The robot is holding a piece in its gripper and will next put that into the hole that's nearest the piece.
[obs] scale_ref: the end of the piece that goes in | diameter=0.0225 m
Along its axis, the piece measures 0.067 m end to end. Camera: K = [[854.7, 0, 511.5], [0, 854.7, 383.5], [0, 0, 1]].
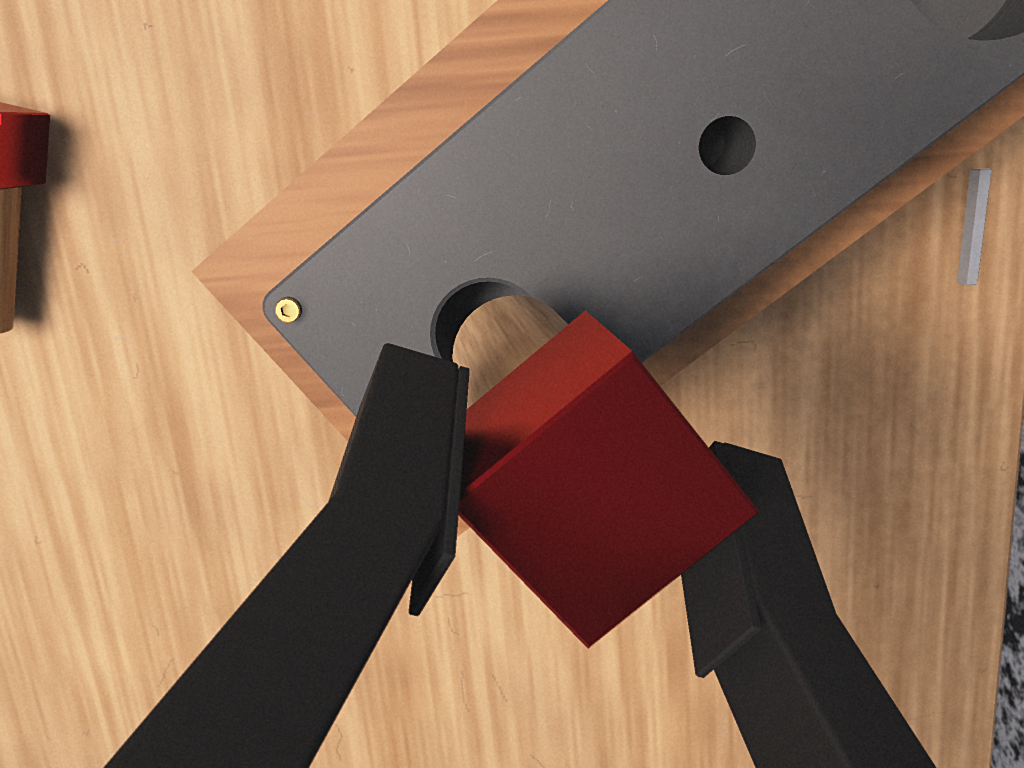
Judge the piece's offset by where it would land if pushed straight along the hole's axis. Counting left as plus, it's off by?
-5 mm

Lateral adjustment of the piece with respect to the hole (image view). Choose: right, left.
Left

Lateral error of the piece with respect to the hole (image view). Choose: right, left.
Right

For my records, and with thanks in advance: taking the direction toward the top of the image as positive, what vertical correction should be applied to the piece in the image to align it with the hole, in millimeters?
-2 mm

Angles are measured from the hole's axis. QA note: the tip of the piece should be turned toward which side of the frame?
Right

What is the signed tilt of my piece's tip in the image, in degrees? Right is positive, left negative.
-10°

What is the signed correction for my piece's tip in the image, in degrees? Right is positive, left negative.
10°
